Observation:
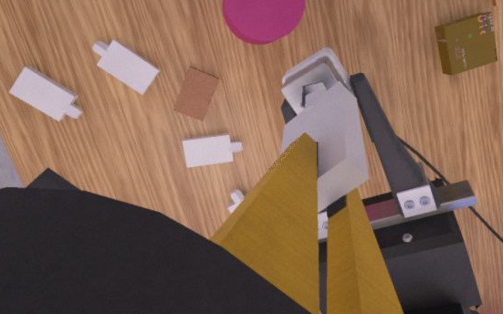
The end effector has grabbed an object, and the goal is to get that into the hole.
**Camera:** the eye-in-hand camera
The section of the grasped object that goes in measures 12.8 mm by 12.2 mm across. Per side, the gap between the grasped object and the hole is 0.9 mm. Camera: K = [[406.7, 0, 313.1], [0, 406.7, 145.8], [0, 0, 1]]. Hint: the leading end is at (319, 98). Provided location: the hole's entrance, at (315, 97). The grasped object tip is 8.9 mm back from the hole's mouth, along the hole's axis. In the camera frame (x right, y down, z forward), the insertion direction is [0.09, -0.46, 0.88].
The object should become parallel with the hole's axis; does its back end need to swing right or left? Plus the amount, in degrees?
6.4 deg left
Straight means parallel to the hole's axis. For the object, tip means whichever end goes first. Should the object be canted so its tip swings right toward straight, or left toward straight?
Right
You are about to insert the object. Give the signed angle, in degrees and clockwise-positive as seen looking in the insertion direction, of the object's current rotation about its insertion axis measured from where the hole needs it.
-9.8°
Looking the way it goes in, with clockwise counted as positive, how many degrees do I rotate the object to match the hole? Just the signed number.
+9.8
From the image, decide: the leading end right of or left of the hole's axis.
right
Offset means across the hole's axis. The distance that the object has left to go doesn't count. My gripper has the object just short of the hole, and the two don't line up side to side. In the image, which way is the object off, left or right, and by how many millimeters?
Right, 1.6 mm
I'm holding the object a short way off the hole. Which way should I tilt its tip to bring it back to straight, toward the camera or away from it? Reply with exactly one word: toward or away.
away
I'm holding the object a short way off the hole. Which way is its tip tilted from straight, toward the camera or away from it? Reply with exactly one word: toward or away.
toward
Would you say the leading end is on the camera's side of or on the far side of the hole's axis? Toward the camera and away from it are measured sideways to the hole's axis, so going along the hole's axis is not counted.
camera's side
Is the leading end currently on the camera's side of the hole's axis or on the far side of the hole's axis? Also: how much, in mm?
3.5 mm to the camera's side
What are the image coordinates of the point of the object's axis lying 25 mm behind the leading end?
(319, 129)
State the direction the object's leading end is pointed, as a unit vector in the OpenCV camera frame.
[0.01, -0.57, 0.82]
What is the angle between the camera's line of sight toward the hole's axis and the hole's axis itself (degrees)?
21.1
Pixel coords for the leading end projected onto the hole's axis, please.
(314, 105)
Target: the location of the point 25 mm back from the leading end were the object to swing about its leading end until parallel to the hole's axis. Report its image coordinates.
(314, 121)
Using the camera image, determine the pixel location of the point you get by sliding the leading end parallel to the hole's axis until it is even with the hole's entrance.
(321, 91)
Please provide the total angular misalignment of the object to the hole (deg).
9.1
